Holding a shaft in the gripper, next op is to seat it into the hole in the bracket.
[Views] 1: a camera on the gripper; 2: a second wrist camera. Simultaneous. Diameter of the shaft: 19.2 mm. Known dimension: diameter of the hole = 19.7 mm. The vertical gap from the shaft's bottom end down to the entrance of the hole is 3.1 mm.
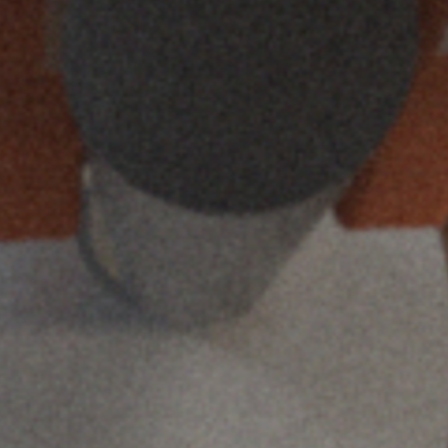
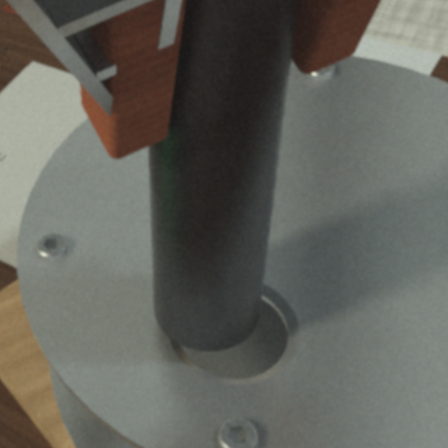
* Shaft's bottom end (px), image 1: [196, 249]
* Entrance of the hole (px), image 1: [168, 219]
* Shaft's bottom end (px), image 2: [206, 307]
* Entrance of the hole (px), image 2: [232, 328]
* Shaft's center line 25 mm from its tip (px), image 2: [210, 214]
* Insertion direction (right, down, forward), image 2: [0.17, 0.67, 0.73]
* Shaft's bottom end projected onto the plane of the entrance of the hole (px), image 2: [206, 316]
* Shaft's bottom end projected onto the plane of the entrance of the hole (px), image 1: [194, 252]
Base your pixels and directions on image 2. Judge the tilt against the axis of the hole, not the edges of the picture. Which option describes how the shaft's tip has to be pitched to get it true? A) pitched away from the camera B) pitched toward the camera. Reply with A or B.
A
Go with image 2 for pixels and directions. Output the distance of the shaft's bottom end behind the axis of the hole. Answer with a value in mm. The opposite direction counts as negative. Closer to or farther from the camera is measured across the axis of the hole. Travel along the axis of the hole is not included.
2.4
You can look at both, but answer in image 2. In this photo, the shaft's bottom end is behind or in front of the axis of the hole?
Behind
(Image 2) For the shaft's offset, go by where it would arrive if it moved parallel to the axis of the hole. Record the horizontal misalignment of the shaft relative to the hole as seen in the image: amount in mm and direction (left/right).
4.7 mm left
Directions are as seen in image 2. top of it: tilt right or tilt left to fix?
left
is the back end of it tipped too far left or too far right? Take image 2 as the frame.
right
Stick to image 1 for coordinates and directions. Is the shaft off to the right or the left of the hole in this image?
The right
